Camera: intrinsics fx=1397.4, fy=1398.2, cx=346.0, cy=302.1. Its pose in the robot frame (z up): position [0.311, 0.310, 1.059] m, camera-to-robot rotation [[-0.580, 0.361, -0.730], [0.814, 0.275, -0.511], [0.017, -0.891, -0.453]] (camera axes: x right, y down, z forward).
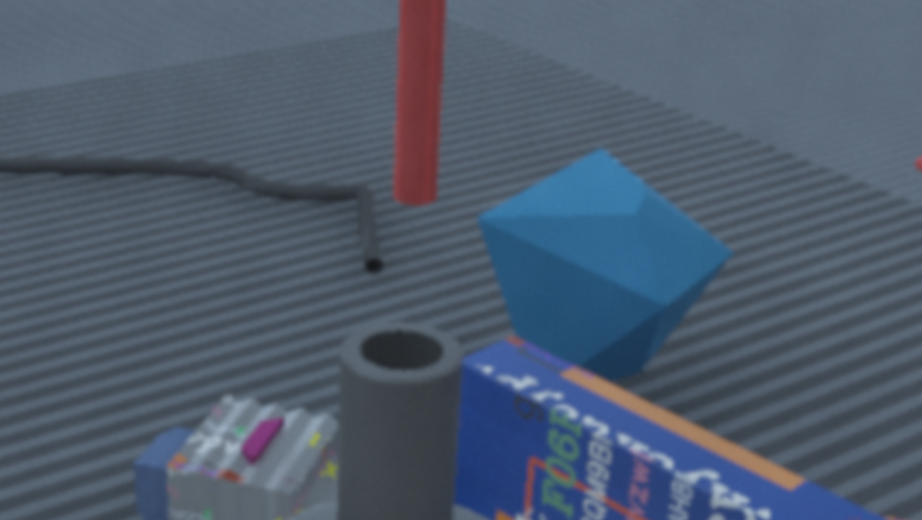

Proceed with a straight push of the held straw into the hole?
Yes. It's lined up and straight, so slide it straight in.
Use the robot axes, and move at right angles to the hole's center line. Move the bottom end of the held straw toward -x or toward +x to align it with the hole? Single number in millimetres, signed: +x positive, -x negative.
2
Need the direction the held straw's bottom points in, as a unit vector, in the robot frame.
[0.00, 0.00, -1.00]
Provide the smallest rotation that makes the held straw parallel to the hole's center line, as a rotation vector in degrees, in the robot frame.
[0, 0, 0]
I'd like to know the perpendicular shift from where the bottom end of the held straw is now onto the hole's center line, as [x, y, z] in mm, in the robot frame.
[1.5, -0.1, 0.0]
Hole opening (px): (401, 349)
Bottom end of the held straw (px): (415, 196)
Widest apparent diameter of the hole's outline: 85 px
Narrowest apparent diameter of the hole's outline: 41 px
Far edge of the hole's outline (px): (402, 329)
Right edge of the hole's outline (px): (444, 351)
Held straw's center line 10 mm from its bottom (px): (418, 118)
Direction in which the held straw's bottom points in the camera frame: [-0.02, 0.89, 0.46]
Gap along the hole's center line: 21 mm
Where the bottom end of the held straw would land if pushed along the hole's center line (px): (408, 345)
